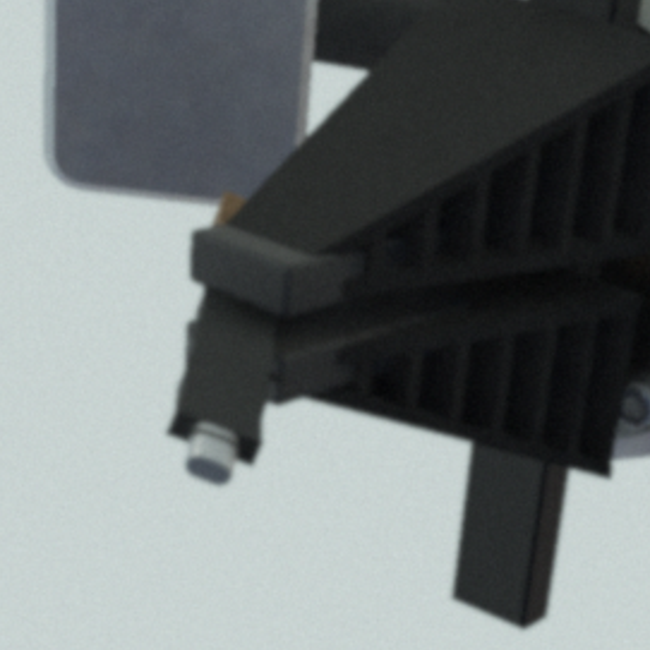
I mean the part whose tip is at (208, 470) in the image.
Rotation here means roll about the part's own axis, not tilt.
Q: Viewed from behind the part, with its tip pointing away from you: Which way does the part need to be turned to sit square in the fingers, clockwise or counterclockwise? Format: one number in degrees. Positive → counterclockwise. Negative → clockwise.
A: -17
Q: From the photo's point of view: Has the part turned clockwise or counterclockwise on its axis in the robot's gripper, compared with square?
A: clockwise
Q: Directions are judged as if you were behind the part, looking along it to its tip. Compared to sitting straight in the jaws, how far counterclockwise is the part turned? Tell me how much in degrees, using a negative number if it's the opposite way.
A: 17
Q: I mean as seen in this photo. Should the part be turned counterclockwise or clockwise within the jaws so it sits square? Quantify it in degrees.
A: 17° counterclockwise
